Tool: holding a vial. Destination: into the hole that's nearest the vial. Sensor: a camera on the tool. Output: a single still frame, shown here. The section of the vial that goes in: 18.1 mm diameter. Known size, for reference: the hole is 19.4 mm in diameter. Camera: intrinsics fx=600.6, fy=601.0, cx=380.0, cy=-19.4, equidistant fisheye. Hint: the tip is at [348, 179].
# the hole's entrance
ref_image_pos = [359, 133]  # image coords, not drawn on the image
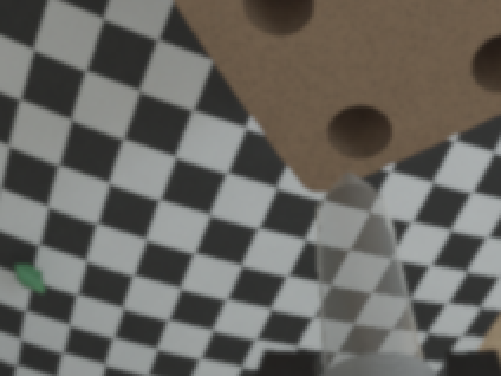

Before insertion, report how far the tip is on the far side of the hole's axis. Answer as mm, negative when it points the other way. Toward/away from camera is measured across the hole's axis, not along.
3.3
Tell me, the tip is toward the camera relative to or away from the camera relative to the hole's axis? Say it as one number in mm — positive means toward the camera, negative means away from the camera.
-3.3
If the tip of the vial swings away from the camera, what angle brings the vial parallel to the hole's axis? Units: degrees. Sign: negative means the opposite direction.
-5
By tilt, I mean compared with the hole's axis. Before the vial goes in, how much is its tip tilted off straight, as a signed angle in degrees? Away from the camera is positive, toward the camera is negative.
+5°
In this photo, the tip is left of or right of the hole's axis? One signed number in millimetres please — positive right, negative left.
-4.0
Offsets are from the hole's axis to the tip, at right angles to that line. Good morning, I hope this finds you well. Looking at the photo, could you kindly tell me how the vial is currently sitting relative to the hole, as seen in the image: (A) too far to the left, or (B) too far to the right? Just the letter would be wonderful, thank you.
A
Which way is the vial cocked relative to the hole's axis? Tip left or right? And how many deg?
3° left
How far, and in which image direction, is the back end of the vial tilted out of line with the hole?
3° to the right
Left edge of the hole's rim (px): [327, 134]
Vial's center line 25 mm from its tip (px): [355, 235]
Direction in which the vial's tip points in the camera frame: [-0.11, -0.24, 0.96]
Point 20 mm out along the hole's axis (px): [362, 173]
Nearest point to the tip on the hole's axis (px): [362, 169]
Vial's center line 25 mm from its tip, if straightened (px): [350, 242]
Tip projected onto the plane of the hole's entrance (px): [346, 142]
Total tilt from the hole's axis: 6°
